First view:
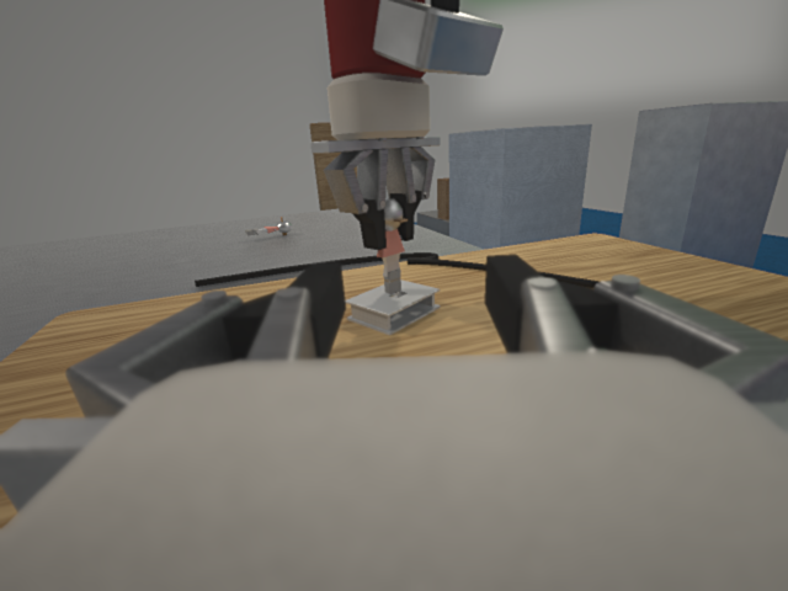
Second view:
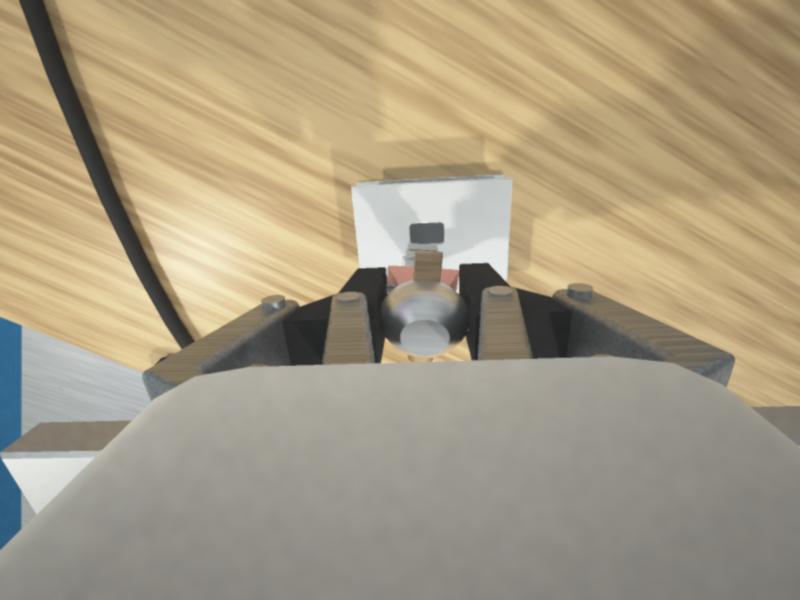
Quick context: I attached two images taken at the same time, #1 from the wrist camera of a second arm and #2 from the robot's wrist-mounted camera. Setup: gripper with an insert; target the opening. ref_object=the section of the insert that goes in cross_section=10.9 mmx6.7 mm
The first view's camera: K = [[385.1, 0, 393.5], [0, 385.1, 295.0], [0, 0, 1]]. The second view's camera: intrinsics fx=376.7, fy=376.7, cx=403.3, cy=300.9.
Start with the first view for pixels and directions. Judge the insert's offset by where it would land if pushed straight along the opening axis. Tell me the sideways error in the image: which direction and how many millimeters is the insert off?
Left, 3 mm
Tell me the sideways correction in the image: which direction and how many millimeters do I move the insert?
Right, 3 mm
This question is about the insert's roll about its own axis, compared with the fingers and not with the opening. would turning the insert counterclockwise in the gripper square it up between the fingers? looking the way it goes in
yes
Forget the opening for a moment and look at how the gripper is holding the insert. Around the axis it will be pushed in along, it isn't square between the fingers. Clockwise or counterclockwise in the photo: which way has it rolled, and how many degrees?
clockwise, 6 degrees
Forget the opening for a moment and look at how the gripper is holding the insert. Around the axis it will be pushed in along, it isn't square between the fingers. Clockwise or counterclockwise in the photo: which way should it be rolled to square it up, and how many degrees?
counterclockwise, 6 degrees
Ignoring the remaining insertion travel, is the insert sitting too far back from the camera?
Yes.
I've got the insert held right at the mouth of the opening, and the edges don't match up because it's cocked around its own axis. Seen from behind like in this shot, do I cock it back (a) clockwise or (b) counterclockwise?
b
